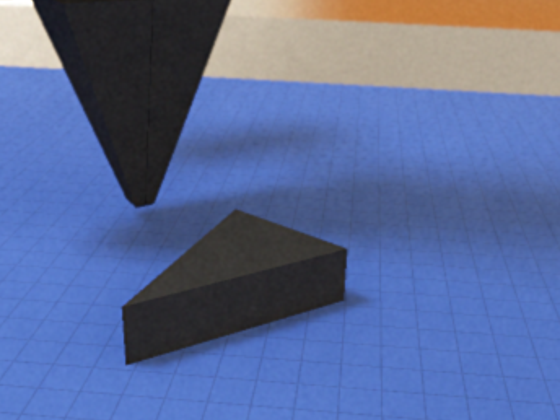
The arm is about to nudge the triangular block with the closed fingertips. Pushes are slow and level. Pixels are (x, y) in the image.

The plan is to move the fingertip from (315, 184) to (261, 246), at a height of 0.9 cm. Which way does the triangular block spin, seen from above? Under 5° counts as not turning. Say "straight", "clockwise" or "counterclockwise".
straight
